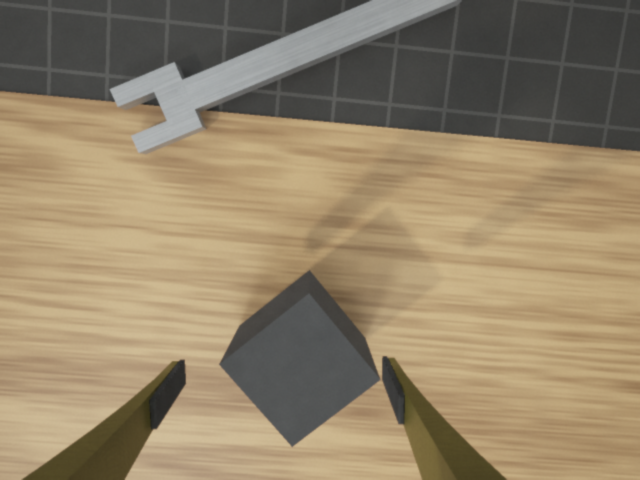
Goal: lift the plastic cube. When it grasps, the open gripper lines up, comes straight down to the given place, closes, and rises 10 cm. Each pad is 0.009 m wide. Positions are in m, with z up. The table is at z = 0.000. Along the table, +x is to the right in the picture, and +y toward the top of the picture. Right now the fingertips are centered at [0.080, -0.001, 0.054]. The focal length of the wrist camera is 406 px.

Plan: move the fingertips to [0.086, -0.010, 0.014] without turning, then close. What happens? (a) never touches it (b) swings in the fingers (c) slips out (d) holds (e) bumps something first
d

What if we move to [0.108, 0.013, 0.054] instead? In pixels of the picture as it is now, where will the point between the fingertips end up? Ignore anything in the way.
[365, 330]

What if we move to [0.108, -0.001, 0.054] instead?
[363, 368]
